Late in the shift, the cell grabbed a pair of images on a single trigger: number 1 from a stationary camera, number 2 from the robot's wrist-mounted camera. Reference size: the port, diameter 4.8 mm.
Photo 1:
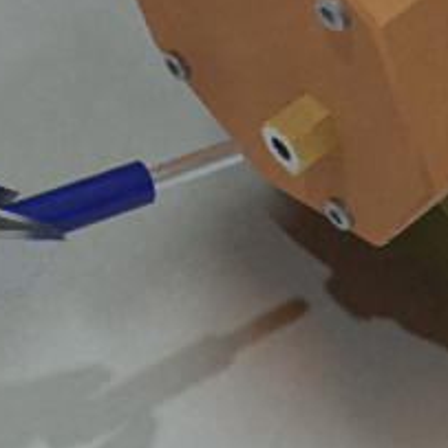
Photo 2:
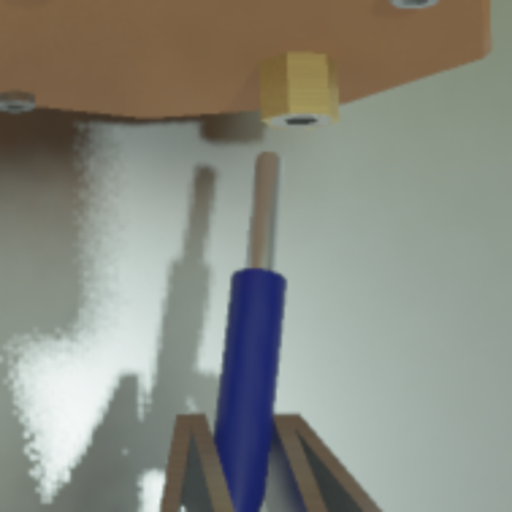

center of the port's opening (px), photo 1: (281, 148)
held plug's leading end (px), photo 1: (239, 148)
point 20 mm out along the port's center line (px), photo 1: (187, 219)
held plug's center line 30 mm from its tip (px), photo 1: (77, 205)
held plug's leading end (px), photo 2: (270, 156)
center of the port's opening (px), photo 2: (300, 121)
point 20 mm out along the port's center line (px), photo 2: (305, 266)
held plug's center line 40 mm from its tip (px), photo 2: (241, 443)
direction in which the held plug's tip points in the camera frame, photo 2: [0.17, -0.93, 0.32]
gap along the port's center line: 5.0 mm
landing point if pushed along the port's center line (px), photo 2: (268, 119)
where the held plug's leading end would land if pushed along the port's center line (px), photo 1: (262, 131)
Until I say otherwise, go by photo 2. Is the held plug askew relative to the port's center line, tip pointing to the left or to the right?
right
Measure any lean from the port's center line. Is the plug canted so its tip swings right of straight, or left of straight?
Right
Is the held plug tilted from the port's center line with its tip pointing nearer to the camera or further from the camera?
further
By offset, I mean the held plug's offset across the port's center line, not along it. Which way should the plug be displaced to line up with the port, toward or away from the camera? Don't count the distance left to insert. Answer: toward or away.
away
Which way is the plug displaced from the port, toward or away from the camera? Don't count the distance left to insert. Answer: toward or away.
toward
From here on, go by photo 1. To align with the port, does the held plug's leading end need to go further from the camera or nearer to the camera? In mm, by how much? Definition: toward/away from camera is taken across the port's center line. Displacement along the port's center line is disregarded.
nearer, 2.1 mm
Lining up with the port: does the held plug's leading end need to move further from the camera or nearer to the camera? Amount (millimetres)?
nearer, 2.1 mm
